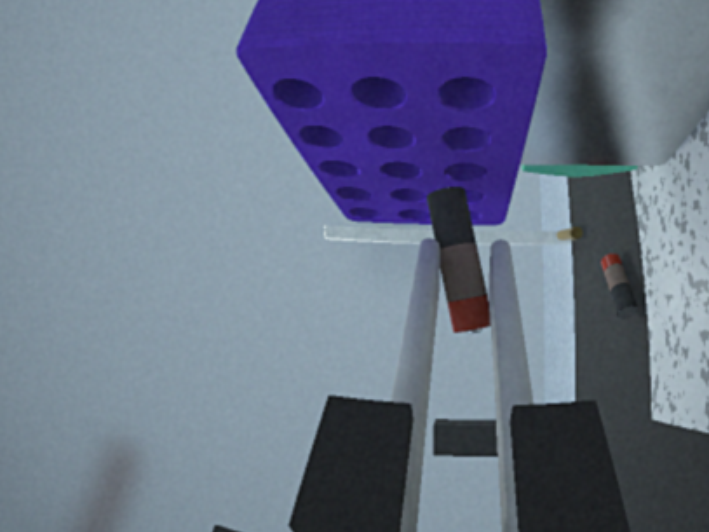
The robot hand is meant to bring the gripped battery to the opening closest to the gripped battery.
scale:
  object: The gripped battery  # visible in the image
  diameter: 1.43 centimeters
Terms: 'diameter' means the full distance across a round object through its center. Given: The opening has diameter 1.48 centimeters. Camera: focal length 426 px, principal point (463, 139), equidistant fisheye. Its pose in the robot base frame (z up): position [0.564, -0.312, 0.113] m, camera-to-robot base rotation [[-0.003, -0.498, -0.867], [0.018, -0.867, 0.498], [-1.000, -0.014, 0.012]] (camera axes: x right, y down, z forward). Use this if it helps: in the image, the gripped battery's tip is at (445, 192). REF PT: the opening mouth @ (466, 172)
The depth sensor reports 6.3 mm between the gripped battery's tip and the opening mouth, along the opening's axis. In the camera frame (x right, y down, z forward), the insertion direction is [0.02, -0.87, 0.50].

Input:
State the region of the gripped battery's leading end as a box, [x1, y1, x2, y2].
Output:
[426, 185, 464, 198]

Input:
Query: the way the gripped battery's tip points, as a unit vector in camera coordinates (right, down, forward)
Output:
[-0.20, -0.91, 0.37]

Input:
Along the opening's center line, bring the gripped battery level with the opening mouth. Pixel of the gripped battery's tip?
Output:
(446, 176)

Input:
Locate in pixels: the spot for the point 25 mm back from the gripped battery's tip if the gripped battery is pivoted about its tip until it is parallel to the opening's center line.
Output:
(443, 259)

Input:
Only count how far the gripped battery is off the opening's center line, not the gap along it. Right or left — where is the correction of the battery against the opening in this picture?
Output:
Right

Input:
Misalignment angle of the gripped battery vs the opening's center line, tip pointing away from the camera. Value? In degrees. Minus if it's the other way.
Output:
-7

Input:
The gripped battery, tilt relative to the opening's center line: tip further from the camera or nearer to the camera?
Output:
Nearer

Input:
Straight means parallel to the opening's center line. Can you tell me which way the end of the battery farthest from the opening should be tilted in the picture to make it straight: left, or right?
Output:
Left

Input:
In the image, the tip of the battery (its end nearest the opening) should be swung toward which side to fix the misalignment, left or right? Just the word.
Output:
right

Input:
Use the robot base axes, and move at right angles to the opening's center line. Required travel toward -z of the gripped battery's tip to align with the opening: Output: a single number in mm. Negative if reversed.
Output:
7.3

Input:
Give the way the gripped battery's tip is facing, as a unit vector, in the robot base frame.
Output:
[0.13, 0.97, 0.22]

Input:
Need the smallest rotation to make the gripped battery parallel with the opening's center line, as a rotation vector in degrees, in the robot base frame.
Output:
[-13, 0, 7]

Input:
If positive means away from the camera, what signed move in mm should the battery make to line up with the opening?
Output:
-4.0 mm

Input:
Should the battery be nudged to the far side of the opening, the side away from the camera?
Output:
No
